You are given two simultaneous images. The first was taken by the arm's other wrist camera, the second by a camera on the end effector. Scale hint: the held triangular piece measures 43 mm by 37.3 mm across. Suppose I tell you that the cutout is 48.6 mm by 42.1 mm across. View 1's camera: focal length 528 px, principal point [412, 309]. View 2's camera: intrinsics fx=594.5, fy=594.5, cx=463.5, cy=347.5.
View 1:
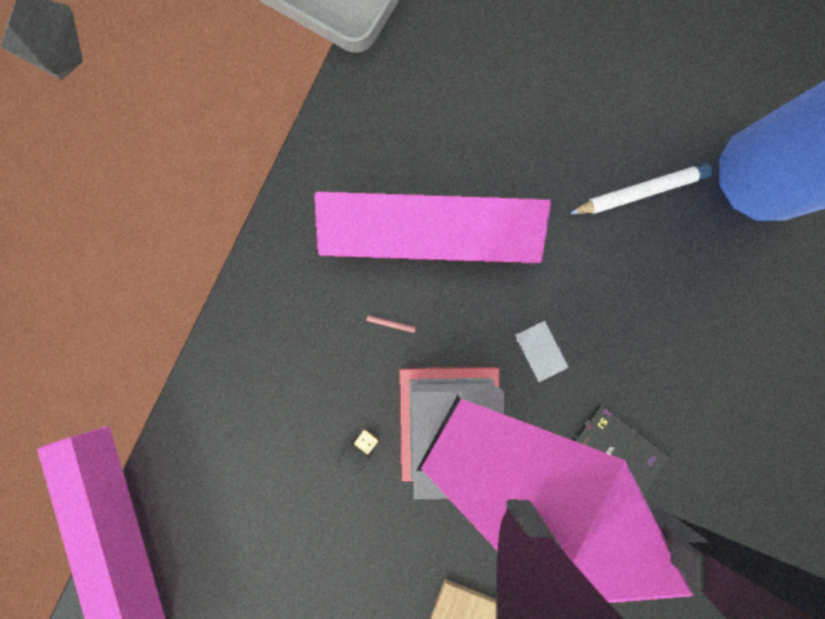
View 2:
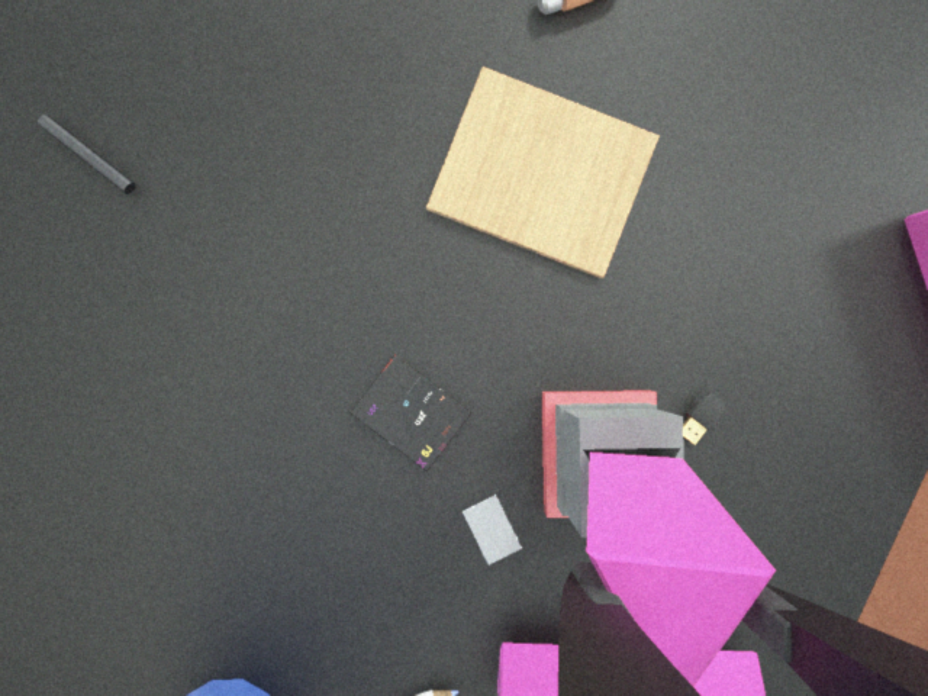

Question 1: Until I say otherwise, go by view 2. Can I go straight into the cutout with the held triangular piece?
Not yet. Swing the held triangular piece's back end 12.2 deg to the right, pivoting on its leading end. Roll it 2.8 deg anticlockwise, as seen from its back end. Then slide it straight in.
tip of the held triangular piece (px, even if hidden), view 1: [459, 444]
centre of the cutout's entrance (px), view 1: [458, 444]
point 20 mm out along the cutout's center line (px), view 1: [462, 452]
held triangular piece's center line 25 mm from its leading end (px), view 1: [474, 454]
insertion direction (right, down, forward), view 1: [0.00, 0.05, 1.00]
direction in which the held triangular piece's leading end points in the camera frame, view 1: [-0.21, 0.05, 0.98]
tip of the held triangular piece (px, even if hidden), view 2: [634, 480]
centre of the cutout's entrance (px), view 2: [632, 477]
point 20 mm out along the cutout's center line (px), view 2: [644, 485]
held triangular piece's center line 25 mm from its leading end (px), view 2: [638, 492]
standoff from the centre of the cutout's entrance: 4.1 mm
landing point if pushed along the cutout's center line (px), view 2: [632, 479]
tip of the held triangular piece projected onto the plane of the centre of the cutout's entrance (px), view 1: [459, 442]
